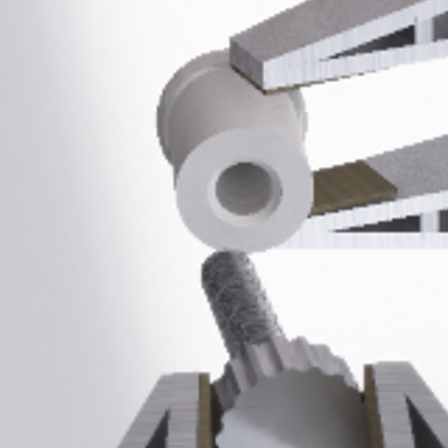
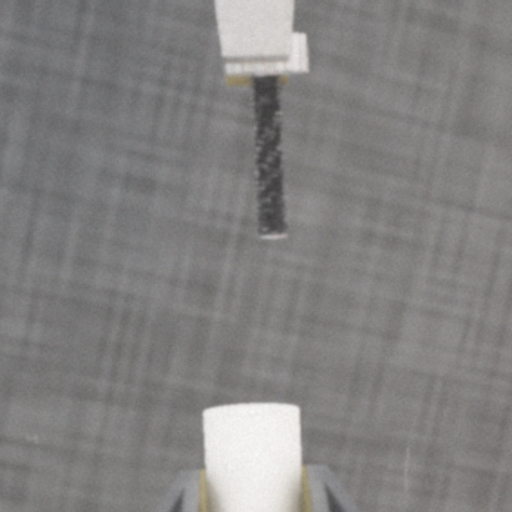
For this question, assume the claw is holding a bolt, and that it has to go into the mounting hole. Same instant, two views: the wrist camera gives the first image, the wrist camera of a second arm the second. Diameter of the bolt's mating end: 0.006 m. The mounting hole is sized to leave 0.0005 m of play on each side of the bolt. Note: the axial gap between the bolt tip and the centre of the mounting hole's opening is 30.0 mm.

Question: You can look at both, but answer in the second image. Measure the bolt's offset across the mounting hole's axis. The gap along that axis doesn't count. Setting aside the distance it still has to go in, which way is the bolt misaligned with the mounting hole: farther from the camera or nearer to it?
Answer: Farther

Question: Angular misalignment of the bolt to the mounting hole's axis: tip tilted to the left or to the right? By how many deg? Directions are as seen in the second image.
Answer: 0 degrees

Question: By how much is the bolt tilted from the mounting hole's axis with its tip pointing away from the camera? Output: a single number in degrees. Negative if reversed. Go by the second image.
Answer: 7

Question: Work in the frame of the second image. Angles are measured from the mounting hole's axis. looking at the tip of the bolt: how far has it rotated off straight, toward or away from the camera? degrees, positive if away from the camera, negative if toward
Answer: +7°
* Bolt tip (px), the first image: (226, 271)
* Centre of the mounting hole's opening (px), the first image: (244, 192)
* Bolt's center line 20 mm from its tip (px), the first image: (265, 364)
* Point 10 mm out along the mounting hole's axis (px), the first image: (251, 228)
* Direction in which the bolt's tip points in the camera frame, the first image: [-0.24, -0.41, 0.88]
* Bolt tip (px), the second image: (272, 236)
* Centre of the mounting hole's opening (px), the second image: (251, 410)
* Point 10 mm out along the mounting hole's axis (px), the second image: (248, 353)
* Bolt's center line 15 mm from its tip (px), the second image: (268, 149)
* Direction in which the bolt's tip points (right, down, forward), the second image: [0.04, 0.97, 0.23]
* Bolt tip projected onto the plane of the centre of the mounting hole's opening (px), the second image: (278, 406)
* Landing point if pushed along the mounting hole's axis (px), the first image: (209, 157)
